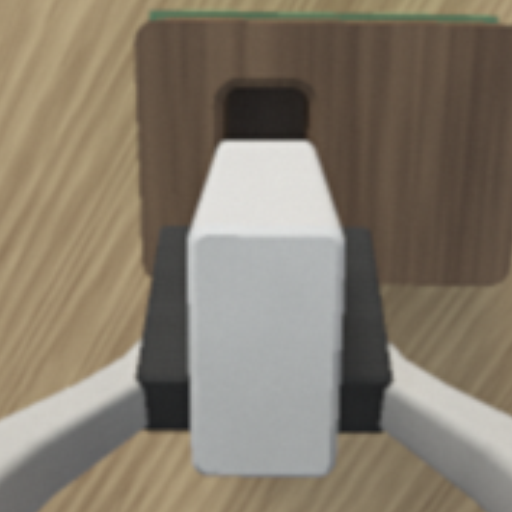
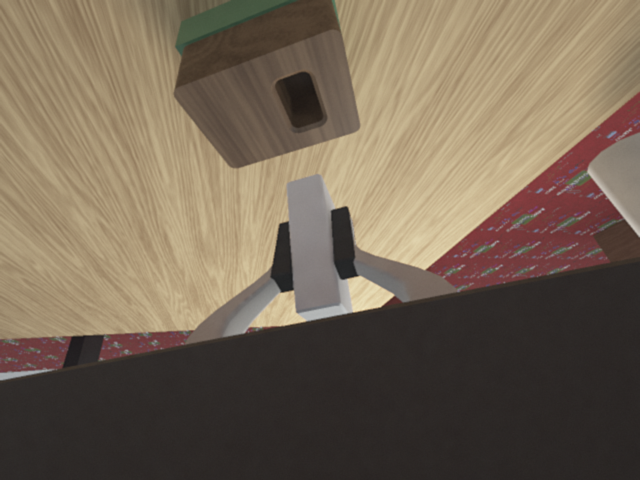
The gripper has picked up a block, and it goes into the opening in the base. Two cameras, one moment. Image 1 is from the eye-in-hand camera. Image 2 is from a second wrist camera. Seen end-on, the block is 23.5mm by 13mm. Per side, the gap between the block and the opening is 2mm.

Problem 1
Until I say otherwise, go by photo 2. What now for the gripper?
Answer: It's lined up and straight, so push it straight in.
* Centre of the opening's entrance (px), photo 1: (265, 158)
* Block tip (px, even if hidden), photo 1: (265, 226)
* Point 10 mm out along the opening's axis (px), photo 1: (265, 167)
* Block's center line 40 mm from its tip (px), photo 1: (265, 330)
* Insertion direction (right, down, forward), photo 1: [-0.01, -0.32, 0.95]
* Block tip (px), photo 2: (312, 196)
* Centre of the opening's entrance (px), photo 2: (300, 104)
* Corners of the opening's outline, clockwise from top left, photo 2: (272, 84), (309, 71), (325, 122), (294, 132)
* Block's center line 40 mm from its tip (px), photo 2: (325, 296)
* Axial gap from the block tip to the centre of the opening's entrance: 55.6 mm
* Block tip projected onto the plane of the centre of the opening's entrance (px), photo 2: (300, 104)
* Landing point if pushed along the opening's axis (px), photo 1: (265, 158)
